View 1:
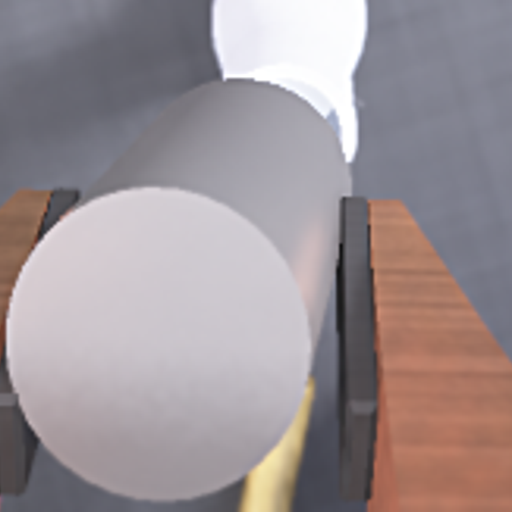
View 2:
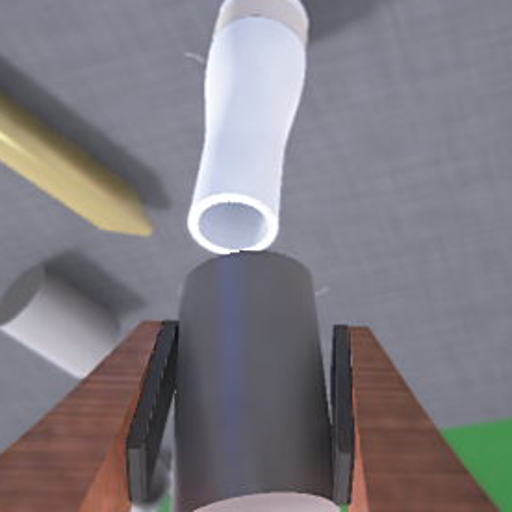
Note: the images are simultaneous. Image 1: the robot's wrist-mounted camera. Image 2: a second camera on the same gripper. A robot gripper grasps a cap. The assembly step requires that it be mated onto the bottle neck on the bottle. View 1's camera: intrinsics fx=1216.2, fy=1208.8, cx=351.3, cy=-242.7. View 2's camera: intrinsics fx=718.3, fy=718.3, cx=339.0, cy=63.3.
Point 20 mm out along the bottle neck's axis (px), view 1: [279, 234]
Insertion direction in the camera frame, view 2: [-0.01, -0.57, 0.82]
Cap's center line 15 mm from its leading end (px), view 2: [251, 398]
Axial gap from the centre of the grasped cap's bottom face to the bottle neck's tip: 11.3 mm
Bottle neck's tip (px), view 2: [233, 226]
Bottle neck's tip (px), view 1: [283, 135]
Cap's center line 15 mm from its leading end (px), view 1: [204, 256]
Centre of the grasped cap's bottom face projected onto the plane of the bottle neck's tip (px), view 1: [248, 136]
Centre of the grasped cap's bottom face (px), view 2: [247, 288]
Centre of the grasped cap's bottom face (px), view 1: [242, 187]
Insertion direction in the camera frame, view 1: [-0.04, -0.06, 1.00]

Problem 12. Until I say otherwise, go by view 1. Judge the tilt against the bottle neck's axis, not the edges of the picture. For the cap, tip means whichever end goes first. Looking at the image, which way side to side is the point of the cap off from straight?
Right

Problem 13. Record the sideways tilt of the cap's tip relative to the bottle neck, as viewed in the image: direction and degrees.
Right, 7.6°
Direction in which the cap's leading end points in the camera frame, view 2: [-0.13, -0.64, 0.76]
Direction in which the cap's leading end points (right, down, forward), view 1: [0.08, 0.04, 1.00]
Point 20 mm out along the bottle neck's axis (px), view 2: [215, 346]

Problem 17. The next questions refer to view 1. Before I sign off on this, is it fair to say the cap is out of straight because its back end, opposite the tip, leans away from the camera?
No

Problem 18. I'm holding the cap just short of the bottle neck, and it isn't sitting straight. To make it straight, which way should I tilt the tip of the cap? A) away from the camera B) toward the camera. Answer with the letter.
B
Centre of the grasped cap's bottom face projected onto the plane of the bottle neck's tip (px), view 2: [254, 226]

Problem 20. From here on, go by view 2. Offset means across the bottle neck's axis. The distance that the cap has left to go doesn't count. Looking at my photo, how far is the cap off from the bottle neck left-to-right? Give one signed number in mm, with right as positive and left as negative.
+3.1 mm

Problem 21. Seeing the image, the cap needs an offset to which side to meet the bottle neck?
The left

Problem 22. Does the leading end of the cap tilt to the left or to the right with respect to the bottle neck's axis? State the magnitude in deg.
7.9 deg left

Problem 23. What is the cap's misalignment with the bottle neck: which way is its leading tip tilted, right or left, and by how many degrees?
Left, 7.9 degrees
